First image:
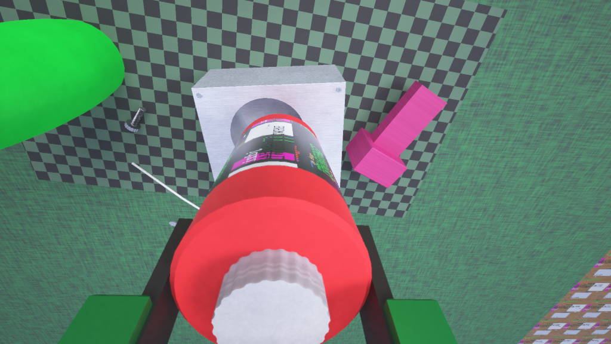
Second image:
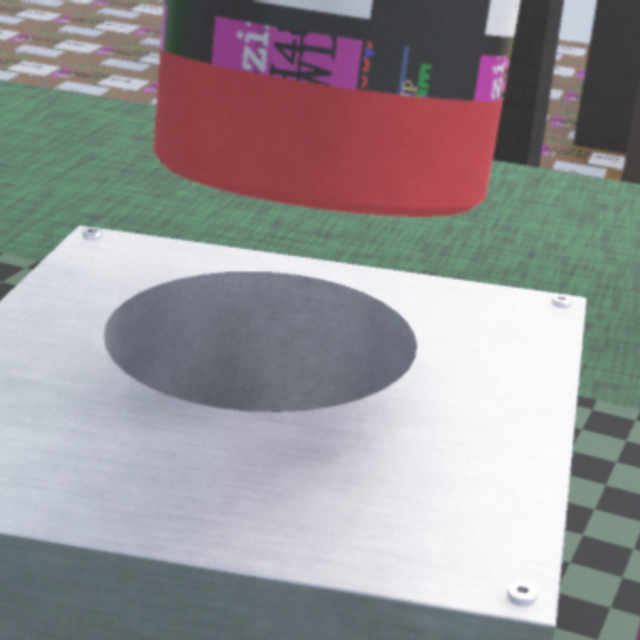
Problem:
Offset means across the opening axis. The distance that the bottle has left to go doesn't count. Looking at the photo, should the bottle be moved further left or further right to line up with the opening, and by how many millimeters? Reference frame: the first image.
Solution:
Further left, 10.6 mm
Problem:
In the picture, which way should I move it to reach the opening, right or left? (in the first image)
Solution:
left
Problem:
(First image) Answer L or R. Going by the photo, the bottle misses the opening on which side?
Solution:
R
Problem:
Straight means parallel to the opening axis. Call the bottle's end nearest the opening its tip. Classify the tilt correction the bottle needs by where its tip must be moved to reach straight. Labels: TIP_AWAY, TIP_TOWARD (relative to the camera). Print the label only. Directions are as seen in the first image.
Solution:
TIP_TOWARD
